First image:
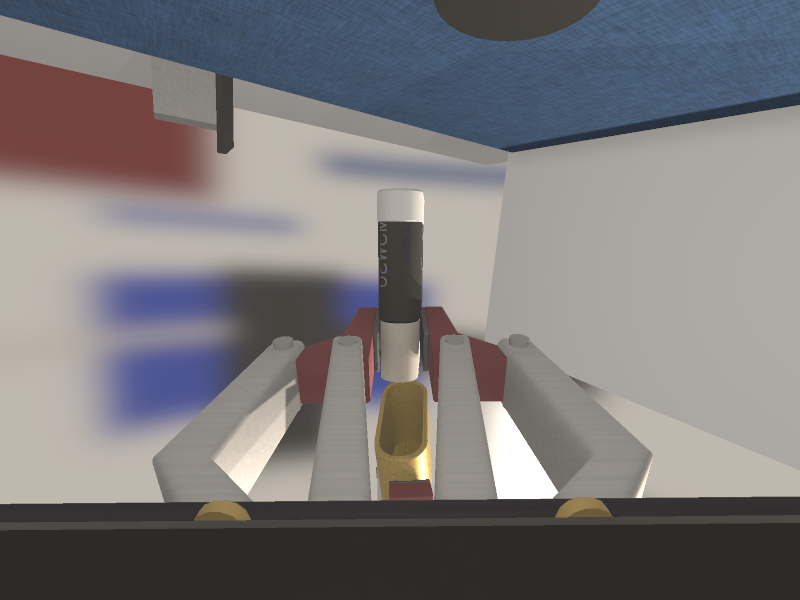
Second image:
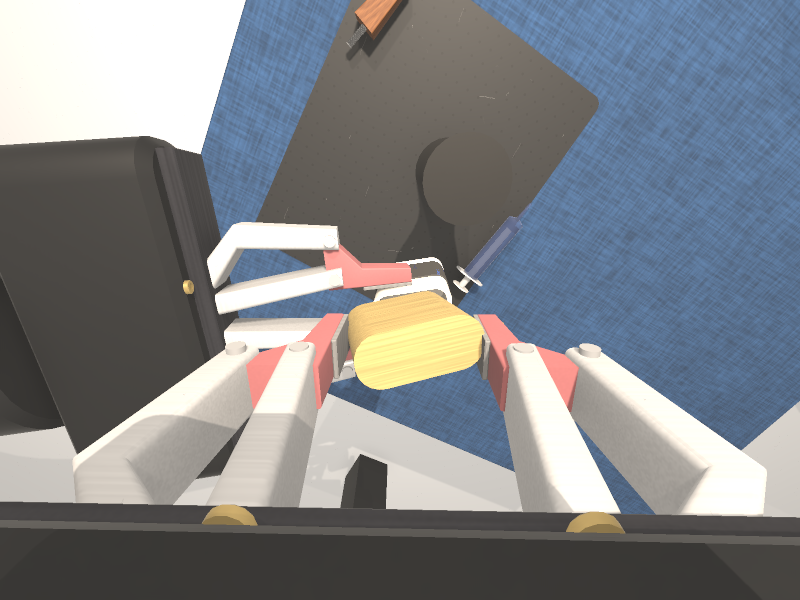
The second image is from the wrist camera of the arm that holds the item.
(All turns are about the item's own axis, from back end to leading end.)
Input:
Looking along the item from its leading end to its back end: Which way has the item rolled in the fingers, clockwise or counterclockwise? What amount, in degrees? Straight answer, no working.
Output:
9.2 degrees clockwise

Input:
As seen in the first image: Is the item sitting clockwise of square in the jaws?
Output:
Yes

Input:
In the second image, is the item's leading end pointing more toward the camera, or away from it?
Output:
Away

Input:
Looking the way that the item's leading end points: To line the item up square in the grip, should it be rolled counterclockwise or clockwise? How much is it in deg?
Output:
9.2 degrees clockwise

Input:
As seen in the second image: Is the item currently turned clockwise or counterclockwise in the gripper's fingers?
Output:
Counterclockwise
